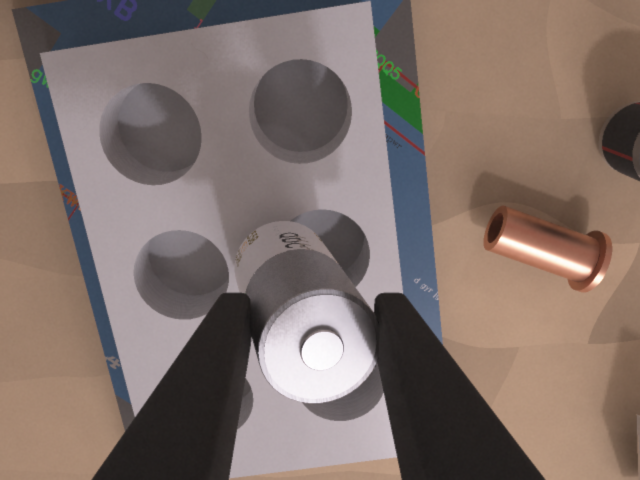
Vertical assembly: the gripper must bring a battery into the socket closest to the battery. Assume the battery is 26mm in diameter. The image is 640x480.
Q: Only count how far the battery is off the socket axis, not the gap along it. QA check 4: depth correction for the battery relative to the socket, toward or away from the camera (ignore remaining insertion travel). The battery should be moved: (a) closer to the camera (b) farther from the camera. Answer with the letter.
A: a
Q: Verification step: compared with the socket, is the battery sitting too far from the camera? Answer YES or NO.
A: YES
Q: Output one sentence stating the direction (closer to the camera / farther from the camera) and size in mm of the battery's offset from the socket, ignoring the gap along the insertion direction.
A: The battery is 1.7 mm farther from the camera.
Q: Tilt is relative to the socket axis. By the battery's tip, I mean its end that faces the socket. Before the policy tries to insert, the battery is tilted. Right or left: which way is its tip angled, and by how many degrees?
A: Left, 11 degrees
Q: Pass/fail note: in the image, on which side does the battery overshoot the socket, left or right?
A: Left
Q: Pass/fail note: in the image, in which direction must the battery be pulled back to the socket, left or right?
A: Right
